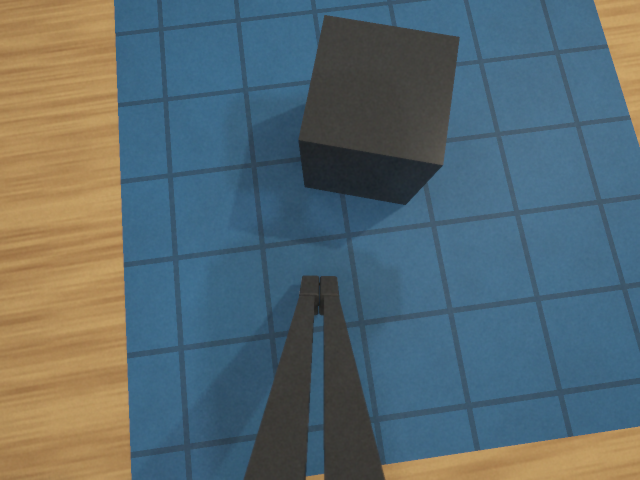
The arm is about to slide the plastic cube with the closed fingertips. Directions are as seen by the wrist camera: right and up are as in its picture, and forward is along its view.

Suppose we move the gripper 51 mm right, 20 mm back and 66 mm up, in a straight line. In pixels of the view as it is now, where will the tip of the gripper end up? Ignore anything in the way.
(446, 126)

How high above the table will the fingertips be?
37 mm

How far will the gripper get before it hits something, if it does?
About 52 mm

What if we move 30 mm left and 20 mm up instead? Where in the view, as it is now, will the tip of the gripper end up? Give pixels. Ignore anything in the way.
(254, 242)
